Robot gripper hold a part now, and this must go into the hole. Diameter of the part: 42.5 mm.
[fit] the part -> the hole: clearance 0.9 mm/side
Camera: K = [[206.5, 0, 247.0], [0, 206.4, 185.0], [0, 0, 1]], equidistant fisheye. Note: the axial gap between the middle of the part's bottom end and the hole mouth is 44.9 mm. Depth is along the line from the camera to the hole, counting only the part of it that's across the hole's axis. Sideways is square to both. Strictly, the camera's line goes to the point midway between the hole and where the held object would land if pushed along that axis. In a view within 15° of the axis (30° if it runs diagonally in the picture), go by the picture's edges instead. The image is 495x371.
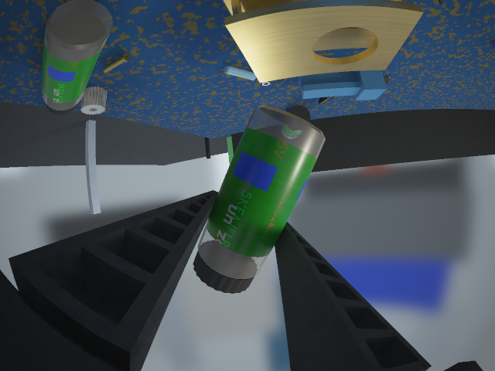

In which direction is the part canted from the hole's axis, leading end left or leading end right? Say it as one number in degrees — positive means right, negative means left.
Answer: 31
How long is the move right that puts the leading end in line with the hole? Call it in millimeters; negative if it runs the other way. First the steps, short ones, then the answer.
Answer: Leading end at x=291, y=121, hole at x=345, y=48
Gap along the axis ≈ 44.9 mm
Pushed straight in, it lands at x=278, y=53
Its miss has a component of 66.7 px left
Scale that way ≈ 1.6 px/mm
Offset = 66.7 / 1.6 = 41.7 mm
Answer: 41.7
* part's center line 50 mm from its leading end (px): x=254, y=202
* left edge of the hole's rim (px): x=312, y=53
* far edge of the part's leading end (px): x=297, y=129
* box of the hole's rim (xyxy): [312, 27, 378, 64]
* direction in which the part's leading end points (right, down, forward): [0.39, -0.90, -0.20]
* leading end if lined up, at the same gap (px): x=364, y=114
